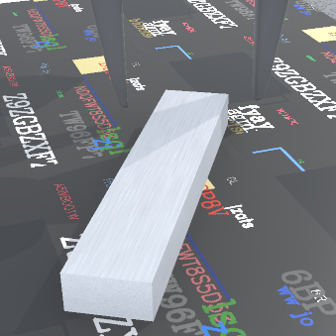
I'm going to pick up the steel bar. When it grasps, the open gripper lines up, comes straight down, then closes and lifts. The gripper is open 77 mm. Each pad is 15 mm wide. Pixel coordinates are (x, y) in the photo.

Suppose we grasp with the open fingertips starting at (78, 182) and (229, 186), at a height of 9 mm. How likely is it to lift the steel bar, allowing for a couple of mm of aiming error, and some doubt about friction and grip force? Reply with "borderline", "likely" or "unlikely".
borderline
